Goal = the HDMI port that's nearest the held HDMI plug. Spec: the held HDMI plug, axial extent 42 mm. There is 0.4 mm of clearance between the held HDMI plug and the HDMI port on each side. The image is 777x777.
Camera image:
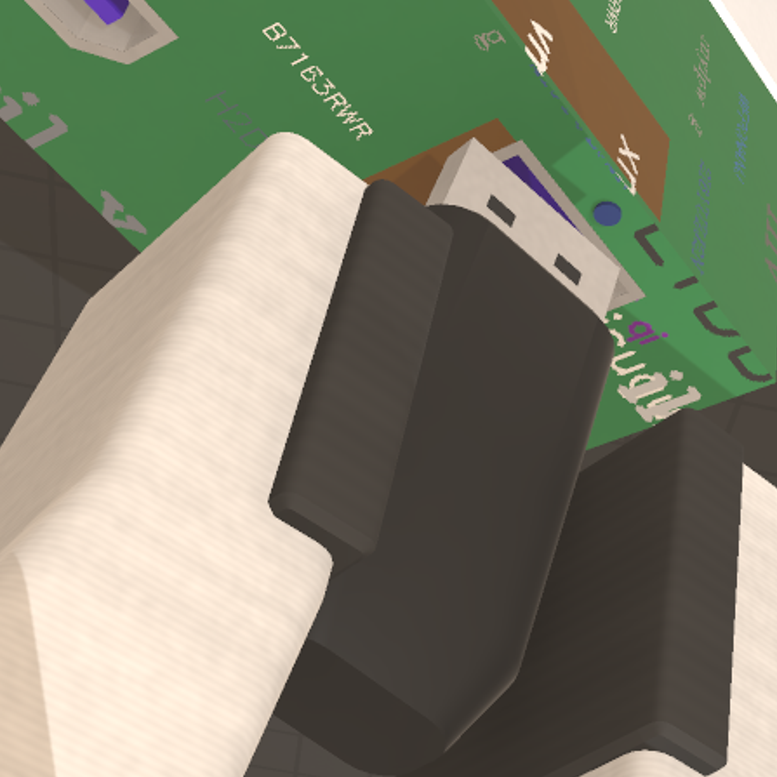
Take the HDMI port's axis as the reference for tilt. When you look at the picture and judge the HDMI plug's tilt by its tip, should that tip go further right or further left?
The tip should go further left.
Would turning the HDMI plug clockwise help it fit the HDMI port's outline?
Yes.
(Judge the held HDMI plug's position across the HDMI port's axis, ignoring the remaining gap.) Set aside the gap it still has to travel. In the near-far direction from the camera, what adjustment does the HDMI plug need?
Move it farther from the camera.
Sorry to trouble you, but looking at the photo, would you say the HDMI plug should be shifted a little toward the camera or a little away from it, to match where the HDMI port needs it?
away
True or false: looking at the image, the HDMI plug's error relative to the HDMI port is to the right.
False
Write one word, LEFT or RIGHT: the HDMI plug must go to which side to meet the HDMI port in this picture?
RIGHT
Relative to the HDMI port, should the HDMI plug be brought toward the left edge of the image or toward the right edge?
It should be brought toward the right edge.
